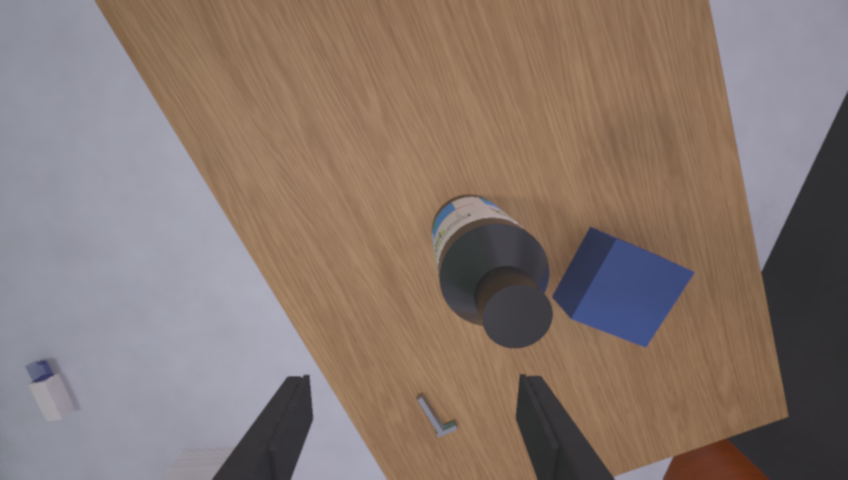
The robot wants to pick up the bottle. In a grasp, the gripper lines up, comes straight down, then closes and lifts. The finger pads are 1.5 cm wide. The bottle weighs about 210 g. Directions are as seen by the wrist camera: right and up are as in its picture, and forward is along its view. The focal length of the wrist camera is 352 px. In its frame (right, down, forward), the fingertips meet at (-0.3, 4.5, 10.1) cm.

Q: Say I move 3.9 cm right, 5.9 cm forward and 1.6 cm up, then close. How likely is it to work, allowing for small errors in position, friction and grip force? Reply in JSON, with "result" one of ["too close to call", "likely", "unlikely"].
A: {"result": "likely"}

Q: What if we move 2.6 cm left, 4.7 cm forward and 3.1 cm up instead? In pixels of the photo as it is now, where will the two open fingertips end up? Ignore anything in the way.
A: (286, 272) and (426, 273)

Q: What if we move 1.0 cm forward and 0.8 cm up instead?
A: (322, 357) and (508, 357)
